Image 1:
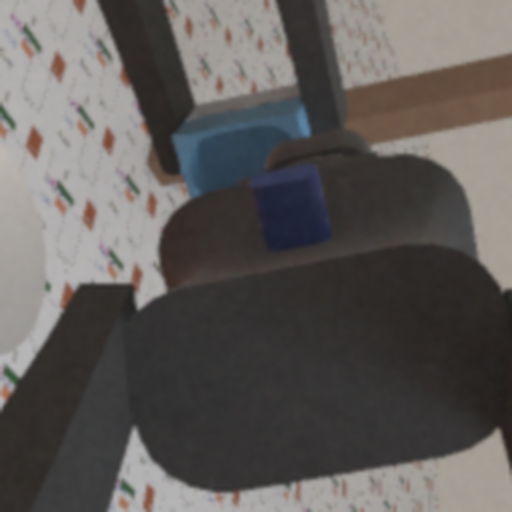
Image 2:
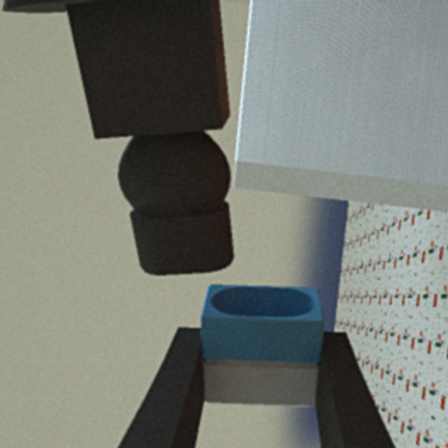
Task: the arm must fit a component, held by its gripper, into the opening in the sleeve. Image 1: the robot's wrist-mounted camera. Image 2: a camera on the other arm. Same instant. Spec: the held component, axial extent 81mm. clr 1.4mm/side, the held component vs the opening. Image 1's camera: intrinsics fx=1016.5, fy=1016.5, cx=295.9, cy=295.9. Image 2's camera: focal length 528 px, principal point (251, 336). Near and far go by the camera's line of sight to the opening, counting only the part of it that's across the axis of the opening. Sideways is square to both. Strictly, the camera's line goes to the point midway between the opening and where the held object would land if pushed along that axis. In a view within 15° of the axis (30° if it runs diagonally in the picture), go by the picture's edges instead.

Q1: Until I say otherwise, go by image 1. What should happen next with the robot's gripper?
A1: Tilt the component's rear end 5 deg left and 3 deg away from the camera, pivoting on its leading end. Move the component 13.5 mm left and 9.6 mm away from the camera. Then slide it straight in.
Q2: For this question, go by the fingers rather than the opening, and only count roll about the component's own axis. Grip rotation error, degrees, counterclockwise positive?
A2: +13°
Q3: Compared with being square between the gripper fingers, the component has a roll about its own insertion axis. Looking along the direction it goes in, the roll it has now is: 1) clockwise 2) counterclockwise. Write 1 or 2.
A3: 2
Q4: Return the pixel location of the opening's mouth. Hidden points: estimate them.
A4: (244, 164)
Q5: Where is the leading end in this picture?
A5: (319, 162)
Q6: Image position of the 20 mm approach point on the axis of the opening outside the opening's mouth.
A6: (226, 200)
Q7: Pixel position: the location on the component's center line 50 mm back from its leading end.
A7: (318, 268)
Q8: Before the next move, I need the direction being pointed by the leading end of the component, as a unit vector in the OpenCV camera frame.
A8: [0.02, -0.43, 0.90]
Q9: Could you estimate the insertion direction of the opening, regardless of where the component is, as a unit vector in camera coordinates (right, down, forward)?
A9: [0.12, -0.44, 0.89]
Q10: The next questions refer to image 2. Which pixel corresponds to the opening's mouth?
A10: (262, 301)
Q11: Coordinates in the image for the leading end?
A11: (187, 264)
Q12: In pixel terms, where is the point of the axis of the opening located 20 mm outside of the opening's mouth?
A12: (265, 214)
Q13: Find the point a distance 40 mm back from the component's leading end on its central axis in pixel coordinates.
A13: (156, 56)
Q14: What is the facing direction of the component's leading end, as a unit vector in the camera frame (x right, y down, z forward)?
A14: [0.08, 0.86, 0.50]
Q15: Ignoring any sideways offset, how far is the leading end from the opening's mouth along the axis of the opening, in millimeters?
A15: 8.5 mm
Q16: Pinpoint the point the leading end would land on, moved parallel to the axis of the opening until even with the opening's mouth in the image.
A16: (189, 299)
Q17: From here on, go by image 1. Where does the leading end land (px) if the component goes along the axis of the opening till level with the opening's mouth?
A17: (324, 148)
